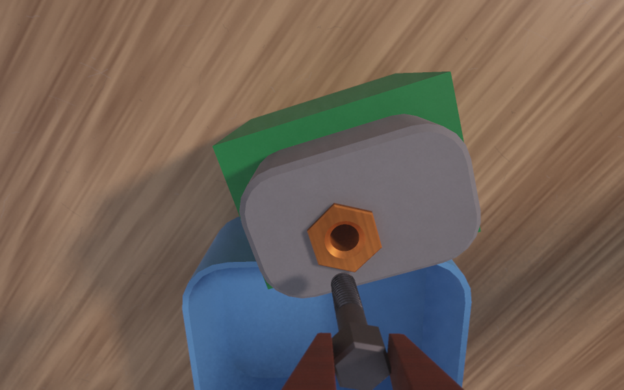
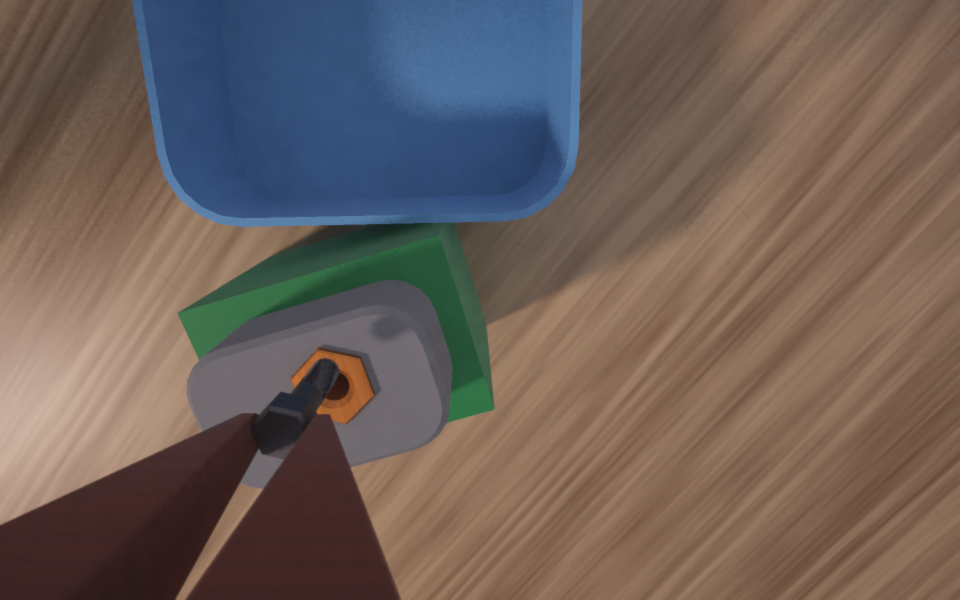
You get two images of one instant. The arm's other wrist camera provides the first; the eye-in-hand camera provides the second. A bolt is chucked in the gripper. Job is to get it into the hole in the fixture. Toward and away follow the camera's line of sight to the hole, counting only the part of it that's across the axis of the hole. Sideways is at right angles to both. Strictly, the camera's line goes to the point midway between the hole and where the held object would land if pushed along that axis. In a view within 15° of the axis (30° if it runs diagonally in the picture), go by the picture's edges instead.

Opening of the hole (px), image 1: [345, 240]
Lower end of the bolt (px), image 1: [342, 283]
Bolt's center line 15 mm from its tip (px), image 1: [351, 322]
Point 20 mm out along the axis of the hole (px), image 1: [353, 282]
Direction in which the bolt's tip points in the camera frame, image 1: [-0.04, -0.30, 0.95]
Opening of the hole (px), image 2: [331, 388]
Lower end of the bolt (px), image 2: [326, 370]
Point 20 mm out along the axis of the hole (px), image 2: [308, 431]
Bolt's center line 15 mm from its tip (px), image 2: [303, 402]
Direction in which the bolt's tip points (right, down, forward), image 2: [0.03, -0.27, 0.96]
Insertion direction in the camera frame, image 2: [-0.02, -0.27, 0.96]
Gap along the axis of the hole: 7.7 mm
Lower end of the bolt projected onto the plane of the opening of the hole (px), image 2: [334, 357]
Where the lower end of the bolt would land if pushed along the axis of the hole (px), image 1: [340, 267]

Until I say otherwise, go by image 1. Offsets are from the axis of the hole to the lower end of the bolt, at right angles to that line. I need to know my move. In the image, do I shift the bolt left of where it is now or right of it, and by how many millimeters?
Right of it, 2.3 mm

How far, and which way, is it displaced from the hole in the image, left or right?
2.3 mm left

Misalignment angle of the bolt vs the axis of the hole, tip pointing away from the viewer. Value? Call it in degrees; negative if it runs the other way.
0

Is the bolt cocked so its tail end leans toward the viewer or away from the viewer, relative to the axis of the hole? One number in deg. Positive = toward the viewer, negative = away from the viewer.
0

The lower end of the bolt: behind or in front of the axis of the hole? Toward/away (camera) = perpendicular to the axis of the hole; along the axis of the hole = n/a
Behind

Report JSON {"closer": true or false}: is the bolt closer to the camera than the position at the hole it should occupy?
{"closer": false}

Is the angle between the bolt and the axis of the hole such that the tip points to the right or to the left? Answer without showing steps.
Left

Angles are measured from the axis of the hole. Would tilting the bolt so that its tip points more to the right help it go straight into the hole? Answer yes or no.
yes

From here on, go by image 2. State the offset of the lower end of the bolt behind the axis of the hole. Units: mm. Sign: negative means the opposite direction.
-7.0
